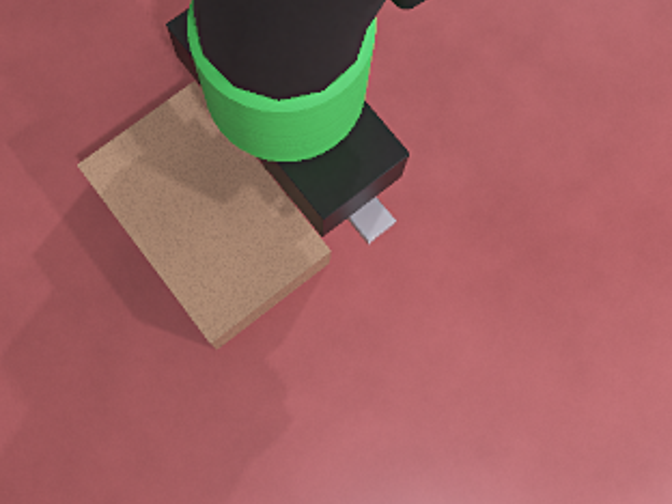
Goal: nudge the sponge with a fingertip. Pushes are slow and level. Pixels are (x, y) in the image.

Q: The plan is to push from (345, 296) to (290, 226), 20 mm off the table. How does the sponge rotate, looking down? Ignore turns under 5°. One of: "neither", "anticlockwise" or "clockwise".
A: anticlockwise
